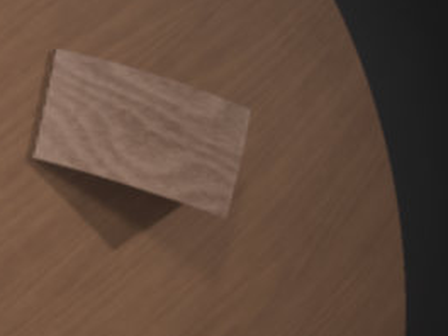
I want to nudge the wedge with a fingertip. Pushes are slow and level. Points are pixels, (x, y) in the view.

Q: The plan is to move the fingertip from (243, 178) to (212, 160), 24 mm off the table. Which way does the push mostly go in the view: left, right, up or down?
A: left

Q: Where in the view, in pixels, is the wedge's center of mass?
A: (161, 138)

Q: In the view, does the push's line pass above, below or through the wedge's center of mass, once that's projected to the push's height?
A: Through it

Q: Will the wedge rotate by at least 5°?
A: No
